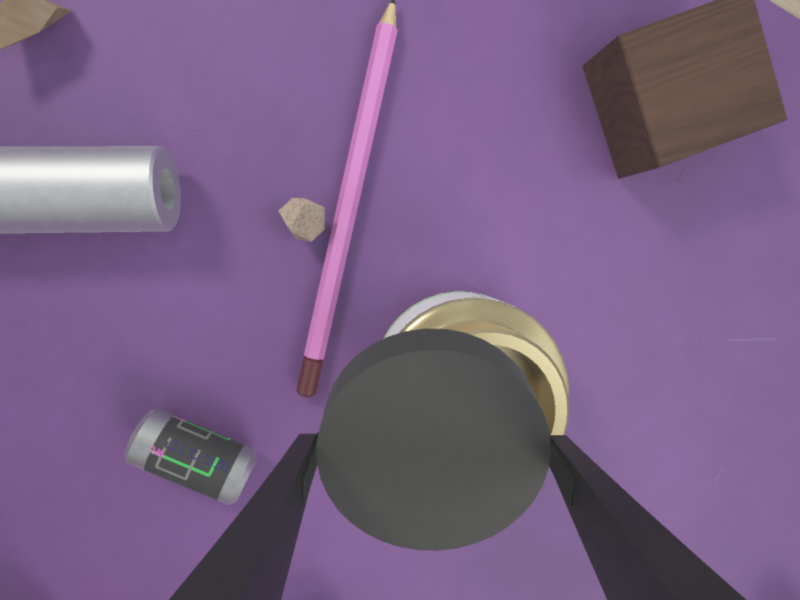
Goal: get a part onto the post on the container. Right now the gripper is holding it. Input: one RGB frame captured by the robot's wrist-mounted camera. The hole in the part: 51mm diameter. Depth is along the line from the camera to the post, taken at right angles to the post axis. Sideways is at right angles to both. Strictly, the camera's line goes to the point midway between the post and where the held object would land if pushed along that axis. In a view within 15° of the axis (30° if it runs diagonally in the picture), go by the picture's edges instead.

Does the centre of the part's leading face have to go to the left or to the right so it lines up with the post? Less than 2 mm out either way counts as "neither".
right
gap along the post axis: 14.7 mm
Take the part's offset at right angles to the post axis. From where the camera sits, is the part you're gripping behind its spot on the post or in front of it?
In front
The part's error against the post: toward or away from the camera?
Toward
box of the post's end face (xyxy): [406, 333, 566, 491]
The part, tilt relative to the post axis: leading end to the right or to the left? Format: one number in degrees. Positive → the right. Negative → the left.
10
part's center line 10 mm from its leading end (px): x=432, y=449
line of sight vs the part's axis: 32 degrees
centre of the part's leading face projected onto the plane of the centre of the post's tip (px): x=424, y=410
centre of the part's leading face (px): x=430, y=427
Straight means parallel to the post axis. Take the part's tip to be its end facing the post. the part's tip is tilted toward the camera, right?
yes
